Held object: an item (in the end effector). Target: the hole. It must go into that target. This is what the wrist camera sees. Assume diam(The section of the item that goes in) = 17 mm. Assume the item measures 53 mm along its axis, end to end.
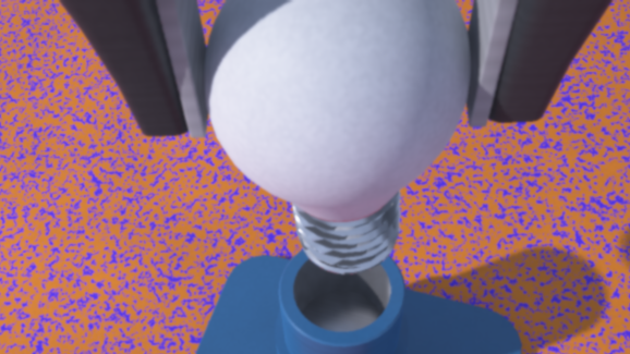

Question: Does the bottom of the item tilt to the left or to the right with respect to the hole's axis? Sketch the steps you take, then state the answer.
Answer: Bottom at (348, 232)
30 mm back along its center line: (337, 114)
If it were straight, that would be at (351, 107)
The difference has a component of 14.3 px to the left
At about 7.61 px/mm, that's 14.3 / 7.61 = 1.9 mm
Its top leans asin(1.9 / 30) = 4° that way, so its bottom points to the right
Answer: Right
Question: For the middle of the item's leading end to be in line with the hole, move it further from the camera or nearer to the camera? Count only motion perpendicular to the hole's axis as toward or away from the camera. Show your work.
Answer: Bottom at (348, 232), hole at (341, 288)
Gap along the axis ≈ 17.5 mm
Pushed straight in, it lands at (347, 284)
Its miss has a component of 4.6 px further from the camera
Scale that way ≈ 4.61 px/mm
Offset = 4.6 / 4.61 = 1.0 mm
Answer: Nearer
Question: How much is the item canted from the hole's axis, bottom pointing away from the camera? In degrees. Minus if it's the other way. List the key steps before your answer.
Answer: If it were straight, the item would be seen about 34° from end-on
It's seen about 32° from end-on
Its top leans 34 - 32 = 2° nearer to the camera, so its bottom points further from the camera
Answer: 2
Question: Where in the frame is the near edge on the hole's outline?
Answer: (340, 331)
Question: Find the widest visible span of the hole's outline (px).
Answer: 97
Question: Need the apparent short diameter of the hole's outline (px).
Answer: 83
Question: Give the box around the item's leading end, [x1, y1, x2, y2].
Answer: [303, 195, 395, 272]
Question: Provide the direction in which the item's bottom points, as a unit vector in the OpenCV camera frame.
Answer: [0.20, 0.46, 0.87]
